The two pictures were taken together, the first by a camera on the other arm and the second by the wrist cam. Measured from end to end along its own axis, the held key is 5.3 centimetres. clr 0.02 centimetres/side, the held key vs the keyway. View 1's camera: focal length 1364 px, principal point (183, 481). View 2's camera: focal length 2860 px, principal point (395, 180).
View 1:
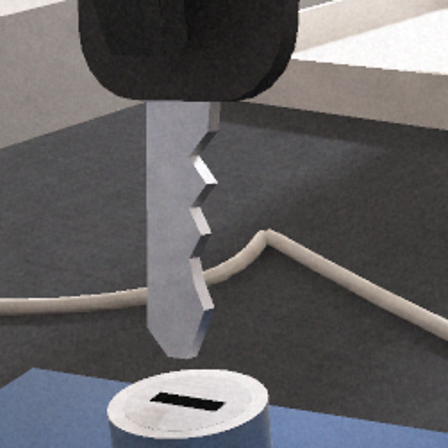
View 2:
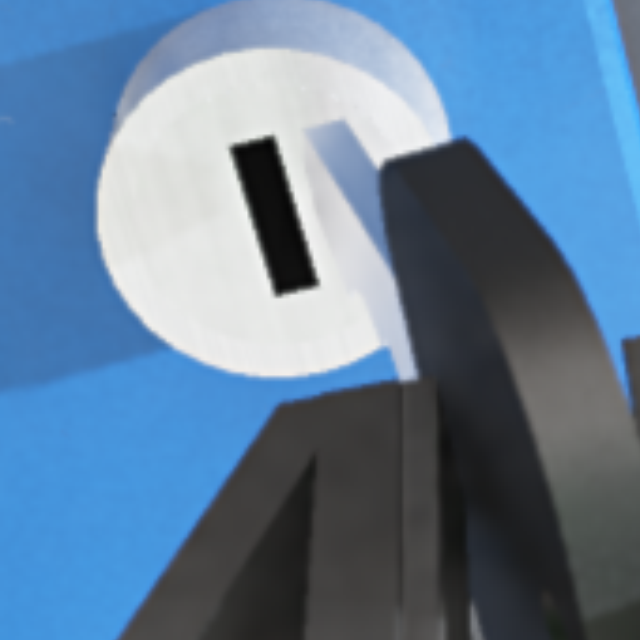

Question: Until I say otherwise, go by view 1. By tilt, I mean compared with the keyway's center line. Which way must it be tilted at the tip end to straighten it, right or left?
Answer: right
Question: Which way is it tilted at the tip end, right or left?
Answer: left
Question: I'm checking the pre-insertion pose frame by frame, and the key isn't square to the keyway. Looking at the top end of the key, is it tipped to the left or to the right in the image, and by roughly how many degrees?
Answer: To the right, about 6°
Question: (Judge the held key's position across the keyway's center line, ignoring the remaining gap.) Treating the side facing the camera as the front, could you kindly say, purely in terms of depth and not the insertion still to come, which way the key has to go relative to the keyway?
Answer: Toward the front
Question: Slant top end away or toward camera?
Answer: toward
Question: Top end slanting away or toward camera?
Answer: away
